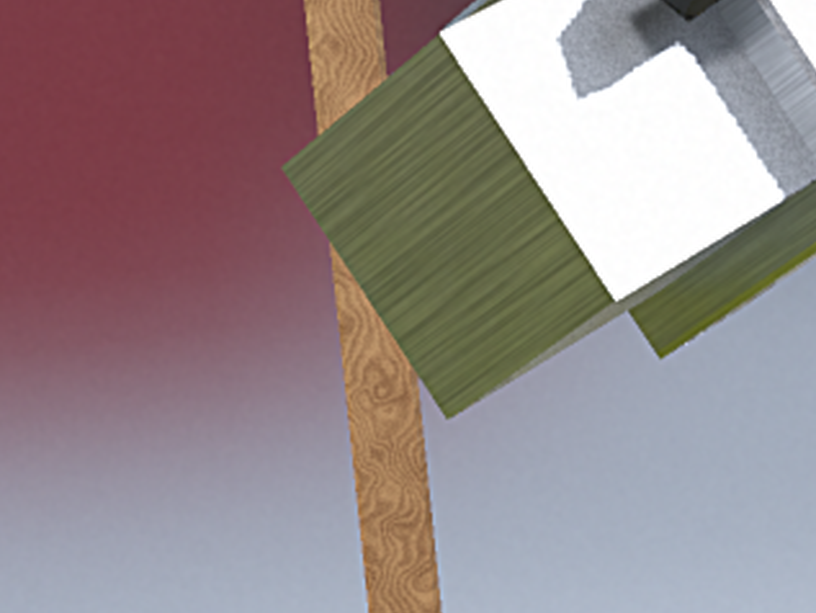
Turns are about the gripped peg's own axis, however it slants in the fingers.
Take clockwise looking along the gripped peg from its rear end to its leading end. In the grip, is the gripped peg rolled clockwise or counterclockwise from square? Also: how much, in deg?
counterclockwise, 18°
